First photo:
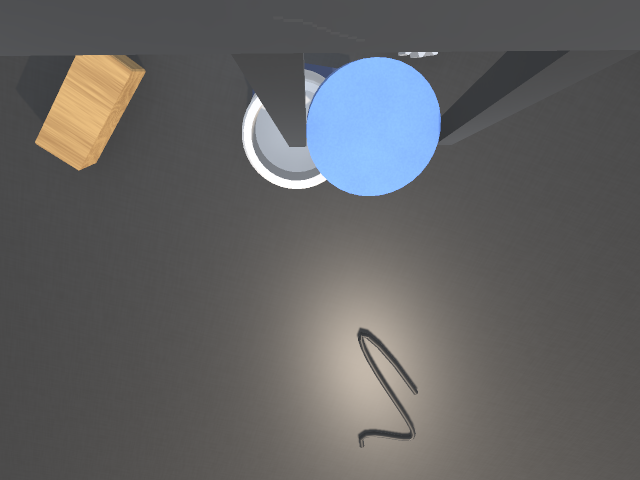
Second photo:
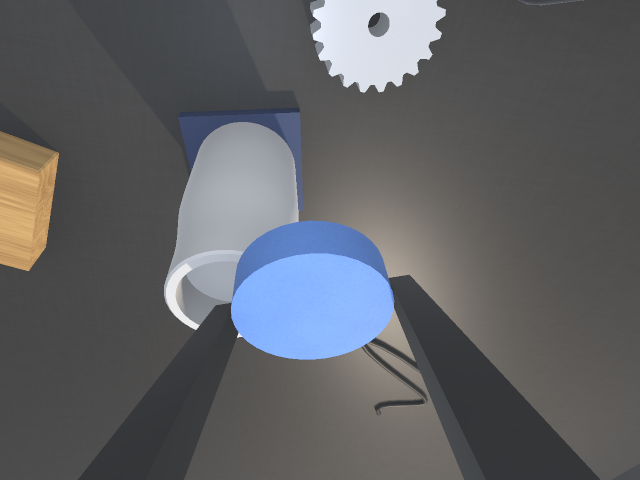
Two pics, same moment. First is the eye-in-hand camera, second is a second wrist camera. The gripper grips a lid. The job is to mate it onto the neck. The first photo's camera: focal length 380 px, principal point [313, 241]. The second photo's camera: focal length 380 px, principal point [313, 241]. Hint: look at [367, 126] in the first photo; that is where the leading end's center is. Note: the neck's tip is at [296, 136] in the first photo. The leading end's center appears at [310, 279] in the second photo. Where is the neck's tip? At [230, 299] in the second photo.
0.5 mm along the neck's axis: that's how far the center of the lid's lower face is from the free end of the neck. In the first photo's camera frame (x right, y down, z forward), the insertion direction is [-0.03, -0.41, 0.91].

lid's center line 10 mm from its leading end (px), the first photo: [371, 129]
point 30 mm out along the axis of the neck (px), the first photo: [295, 151]
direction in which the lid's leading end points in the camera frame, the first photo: [-0.01, -0.41, 0.91]
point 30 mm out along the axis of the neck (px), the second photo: [220, 381]
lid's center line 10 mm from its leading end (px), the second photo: [312, 302]
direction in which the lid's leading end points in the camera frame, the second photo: [-0.06, -0.64, 0.76]
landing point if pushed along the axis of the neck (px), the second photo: [310, 278]
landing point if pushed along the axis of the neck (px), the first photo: [367, 126]
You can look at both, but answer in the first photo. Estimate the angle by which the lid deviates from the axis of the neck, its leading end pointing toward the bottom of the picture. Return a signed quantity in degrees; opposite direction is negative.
0
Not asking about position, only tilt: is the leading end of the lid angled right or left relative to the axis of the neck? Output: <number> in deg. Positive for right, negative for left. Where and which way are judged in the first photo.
+1
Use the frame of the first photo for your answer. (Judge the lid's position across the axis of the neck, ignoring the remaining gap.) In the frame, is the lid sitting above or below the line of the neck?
Above
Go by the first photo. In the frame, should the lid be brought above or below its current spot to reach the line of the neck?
Below
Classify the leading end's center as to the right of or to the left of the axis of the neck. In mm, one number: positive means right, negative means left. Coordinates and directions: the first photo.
+28
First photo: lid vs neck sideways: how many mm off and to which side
28 mm, right
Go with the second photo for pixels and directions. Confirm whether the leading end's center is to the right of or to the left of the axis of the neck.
right
